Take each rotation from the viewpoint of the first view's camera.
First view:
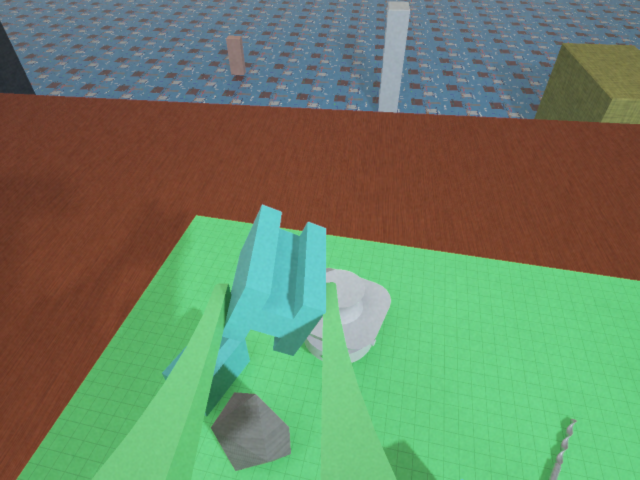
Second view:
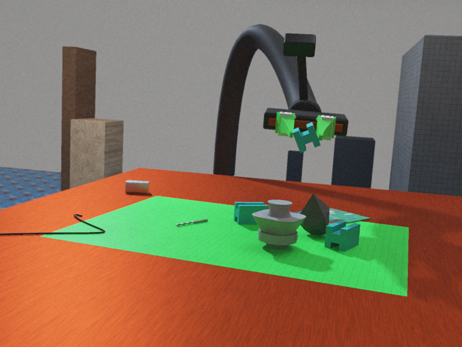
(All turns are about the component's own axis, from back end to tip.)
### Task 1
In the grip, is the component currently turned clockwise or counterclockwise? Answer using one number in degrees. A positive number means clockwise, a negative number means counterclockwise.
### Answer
+27
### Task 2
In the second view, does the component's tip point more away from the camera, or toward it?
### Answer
Toward
